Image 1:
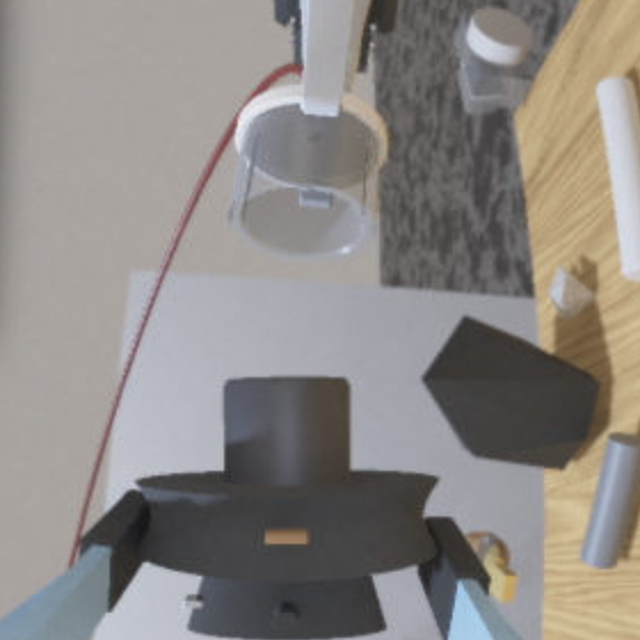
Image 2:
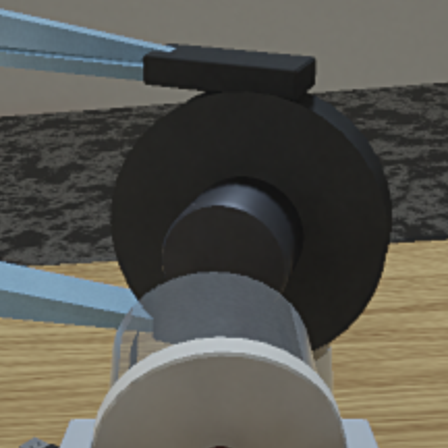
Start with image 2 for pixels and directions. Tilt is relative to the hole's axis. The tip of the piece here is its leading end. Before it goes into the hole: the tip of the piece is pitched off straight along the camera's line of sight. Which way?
Toward the lens
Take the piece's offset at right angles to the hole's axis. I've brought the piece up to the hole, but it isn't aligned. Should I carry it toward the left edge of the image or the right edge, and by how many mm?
The left edge, 3.4 mm
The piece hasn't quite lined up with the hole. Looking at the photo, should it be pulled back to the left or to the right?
It should be pulled back to the left.
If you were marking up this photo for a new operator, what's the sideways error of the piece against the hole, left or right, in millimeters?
Right, 3.4 mm
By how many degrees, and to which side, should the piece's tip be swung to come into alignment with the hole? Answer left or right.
16 degrees, right
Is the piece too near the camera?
No
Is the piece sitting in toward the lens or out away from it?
out
